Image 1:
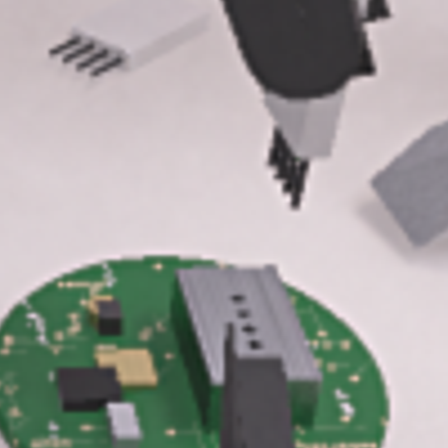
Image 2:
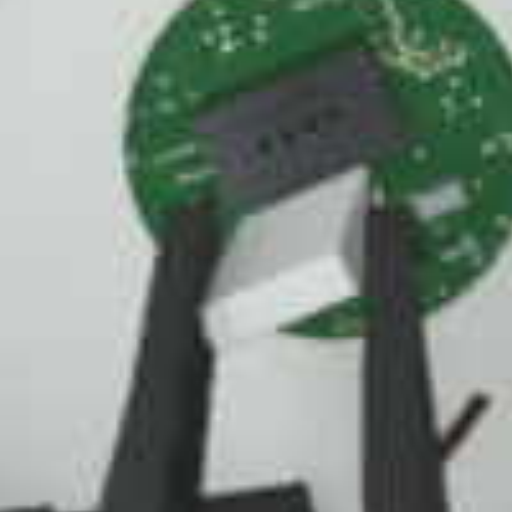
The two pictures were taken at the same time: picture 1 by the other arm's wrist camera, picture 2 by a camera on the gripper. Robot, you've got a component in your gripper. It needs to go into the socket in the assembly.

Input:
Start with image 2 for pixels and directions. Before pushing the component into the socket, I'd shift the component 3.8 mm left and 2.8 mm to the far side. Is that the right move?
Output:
Not yet. Tilt the component's back end 5° right, pivoting on its tip. Then make that move, and slide it straight in.

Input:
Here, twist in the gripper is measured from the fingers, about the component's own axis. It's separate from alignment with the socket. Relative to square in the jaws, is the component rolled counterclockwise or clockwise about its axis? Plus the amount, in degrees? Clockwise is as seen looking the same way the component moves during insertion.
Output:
counterclockwise, 26°

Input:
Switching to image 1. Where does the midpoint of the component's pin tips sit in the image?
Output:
x=282, y=186

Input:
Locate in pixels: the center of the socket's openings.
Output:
x=246, y=320

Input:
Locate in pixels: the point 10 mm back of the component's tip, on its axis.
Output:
x=297, y=119

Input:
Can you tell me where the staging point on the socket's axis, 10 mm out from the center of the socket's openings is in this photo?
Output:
x=255, y=264

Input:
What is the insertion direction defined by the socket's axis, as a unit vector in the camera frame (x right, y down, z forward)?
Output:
[-0.10, 0.83, 0.55]

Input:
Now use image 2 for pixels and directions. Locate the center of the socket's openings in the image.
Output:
x=299, y=131

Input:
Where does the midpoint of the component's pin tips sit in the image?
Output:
x=322, y=185

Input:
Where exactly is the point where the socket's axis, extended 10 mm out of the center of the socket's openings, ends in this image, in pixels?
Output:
x=294, y=156

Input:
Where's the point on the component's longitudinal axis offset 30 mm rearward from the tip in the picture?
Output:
x=282, y=284

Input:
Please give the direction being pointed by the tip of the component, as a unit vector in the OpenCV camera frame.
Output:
[0.08, -0.22, 0.97]

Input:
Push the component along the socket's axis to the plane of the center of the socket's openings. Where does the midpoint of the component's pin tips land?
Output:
x=331, y=116

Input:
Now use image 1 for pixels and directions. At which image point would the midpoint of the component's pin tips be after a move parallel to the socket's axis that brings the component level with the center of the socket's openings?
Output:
x=255, y=342
